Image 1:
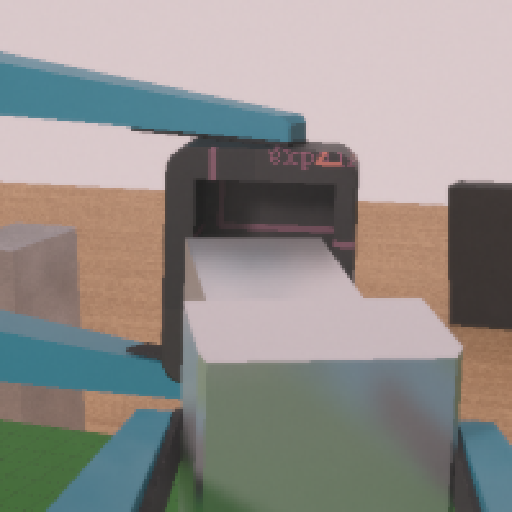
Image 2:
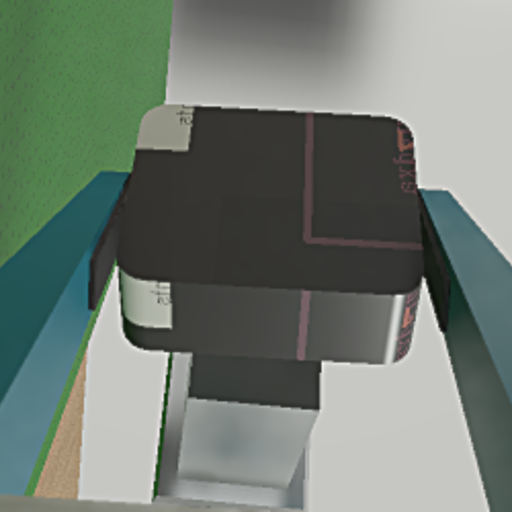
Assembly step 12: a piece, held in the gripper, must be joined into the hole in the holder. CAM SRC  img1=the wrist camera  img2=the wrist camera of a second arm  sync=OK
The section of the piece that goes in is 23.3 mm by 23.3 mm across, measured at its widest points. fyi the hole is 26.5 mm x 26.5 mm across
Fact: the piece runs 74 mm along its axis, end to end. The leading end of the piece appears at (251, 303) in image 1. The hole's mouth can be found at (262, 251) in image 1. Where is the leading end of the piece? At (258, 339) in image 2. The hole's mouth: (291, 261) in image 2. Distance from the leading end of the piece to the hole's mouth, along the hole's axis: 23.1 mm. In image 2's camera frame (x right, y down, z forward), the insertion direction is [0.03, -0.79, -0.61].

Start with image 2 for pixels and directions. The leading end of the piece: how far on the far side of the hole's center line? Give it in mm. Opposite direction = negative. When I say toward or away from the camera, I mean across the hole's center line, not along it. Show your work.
Leading end at (258, 339), hole at (291, 261)
Gap along the axis ≈ 23.1 mm
Pushed straight in, it lands at (261, 259)
Its miss has a component of 0.1 px farther from the camera
Scale that way ≈ 4.85 px/mm
Offset = 0.1 / 4.85 = 0.0 mm
Answer: 0.0
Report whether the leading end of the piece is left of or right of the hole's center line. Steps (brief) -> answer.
Leading end at (258, 339), hole at (291, 261)
Gap along the axis ≈ 23.1 mm
Pushed straight in, it lands at (261, 259)
Its miss has a component of 29.5 px left
Scale that way ≈ 5.92 px/mm
Offset = 29.5 / 5.92 = 5.0 mm
Answer: Left
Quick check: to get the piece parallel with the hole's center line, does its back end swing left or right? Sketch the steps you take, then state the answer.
Leading end at (258, 339)
50 mm back along its center line: (236, 425)
If it were straight, that would be at (252, 479)
The difference has a component of 19.3 px left
At about 4.7 px/mm, that's 19.3 / 4.7 = 4.1 mm
Its back end leans asin(4.1 / 50) = 5° that way, so its leading end points right
Answer: Right
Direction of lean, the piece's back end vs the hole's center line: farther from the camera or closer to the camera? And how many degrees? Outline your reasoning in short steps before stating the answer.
Leading end at (258, 339)
50 mm back along its center line: (236, 425)
If it were straight, that would be at (252, 479)
The difference has a component of 48.9 px farther from the camera
At about 4.5 px/mm, that's 48.9 / 4.5 = 10.9 mm
Its back end leans asin(10.9 / 50) = 13° that way, so its leading end points closer to the camera
Answer: Farther, 13 deg
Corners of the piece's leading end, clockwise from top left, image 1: (185, 238), (320, 237), (315, 366), (182, 369)
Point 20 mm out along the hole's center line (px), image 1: (253, 271)
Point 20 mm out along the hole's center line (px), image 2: (286, 331)
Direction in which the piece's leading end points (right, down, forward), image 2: [0.09, -0.63, -0.77]
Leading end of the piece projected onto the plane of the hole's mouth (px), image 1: (262, 277)
